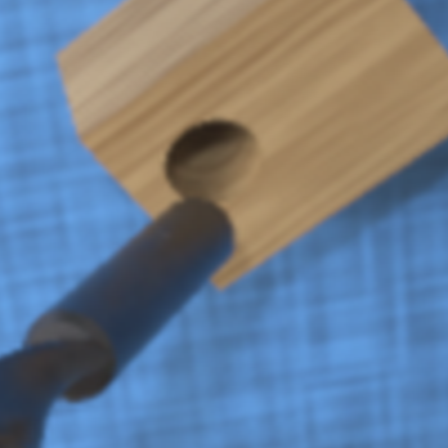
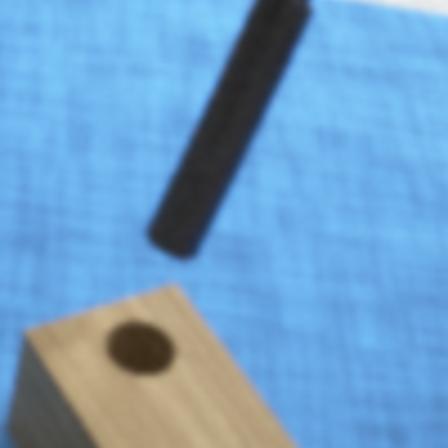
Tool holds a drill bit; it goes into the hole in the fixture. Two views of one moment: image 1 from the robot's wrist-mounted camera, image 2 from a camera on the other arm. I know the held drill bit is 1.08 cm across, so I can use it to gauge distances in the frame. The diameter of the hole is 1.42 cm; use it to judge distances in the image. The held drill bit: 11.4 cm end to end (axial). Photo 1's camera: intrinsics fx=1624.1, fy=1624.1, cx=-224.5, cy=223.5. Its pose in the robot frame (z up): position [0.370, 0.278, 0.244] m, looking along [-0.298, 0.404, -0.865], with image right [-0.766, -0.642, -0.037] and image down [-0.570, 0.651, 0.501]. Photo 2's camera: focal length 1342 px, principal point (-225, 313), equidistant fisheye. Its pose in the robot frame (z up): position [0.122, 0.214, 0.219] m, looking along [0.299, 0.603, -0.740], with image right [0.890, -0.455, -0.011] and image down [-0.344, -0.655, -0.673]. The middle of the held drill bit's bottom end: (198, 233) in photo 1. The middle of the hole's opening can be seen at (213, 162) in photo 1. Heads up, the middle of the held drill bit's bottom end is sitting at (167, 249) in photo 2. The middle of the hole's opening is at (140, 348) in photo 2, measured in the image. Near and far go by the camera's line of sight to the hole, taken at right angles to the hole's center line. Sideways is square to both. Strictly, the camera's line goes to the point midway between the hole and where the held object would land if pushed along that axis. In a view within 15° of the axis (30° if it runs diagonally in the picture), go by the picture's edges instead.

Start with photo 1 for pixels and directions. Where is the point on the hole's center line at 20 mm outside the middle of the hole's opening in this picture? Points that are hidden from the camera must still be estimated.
(241, 230)
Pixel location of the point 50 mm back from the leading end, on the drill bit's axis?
(69, 355)
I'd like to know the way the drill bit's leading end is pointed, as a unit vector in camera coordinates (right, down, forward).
[0.50, -0.27, 0.82]
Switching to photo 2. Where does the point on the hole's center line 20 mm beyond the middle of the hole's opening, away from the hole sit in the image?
(161, 274)
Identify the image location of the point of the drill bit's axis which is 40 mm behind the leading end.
(262, 51)
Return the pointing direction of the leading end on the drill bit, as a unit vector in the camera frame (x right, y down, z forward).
[-0.34, 0.85, 0.40]
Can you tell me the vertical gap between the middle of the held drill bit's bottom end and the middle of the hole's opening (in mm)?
20.8 mm
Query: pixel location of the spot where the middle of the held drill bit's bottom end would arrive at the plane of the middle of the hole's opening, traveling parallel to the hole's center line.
(146, 326)
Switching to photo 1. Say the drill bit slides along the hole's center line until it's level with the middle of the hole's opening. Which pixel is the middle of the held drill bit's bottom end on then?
(171, 162)
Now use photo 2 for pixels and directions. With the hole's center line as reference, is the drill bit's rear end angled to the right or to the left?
right
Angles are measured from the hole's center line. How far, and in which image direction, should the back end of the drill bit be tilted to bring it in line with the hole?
11° to the left
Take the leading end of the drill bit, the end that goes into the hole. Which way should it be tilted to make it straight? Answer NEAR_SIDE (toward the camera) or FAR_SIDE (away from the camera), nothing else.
FAR_SIDE
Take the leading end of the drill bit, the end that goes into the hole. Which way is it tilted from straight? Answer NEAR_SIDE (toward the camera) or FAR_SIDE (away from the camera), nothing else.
NEAR_SIDE
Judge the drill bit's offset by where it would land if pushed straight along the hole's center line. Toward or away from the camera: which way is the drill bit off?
Away from the camera
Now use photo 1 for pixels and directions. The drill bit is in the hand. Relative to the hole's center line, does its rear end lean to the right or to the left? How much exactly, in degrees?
left, 20°
